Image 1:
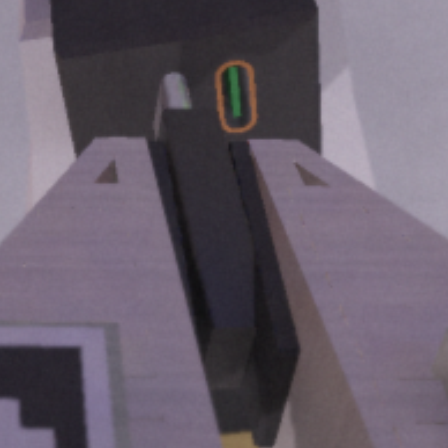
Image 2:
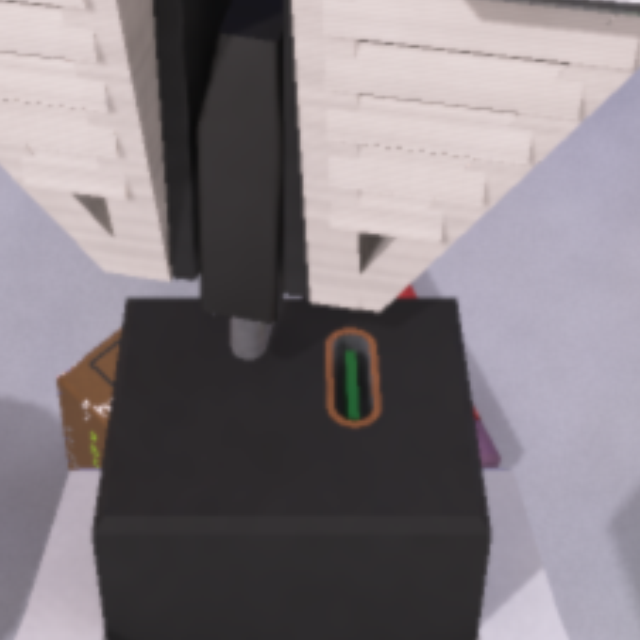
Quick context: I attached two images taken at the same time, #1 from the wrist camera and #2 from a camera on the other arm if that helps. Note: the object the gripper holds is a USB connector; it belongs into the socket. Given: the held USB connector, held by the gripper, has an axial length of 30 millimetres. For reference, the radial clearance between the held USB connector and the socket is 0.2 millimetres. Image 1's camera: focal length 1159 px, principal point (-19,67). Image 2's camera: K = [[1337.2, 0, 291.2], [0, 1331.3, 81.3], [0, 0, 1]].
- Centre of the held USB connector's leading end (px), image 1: (168,101)
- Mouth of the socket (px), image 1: (236,97)
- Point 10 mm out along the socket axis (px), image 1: (253,164)
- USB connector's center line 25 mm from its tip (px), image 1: (215,311)
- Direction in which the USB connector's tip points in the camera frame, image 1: [-0.04, -0.68, 0.73]
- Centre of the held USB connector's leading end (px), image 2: (257,317)
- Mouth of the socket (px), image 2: (352,376)
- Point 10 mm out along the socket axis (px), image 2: (356,275)
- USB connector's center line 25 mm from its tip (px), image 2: (263,54)
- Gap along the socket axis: 2.8 mm
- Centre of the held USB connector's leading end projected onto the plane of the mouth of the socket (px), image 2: (258,344)
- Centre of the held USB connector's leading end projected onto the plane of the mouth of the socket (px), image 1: (165,84)

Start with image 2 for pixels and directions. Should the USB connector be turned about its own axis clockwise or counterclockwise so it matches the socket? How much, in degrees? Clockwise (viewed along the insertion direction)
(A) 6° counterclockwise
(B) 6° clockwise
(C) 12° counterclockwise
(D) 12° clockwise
C

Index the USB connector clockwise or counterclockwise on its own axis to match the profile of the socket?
Counterclockwise

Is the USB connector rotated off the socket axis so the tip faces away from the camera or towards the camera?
Away

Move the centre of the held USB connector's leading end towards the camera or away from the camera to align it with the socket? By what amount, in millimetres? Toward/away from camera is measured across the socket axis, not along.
Towards, 3.0 mm

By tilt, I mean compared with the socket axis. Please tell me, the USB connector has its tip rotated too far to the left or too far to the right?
Too far to the left.

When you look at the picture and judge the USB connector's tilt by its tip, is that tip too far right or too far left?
The tip is too far left.

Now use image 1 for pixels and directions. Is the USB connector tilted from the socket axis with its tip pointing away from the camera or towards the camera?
Towards

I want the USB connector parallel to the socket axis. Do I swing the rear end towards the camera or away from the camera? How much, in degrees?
Towards, 5°
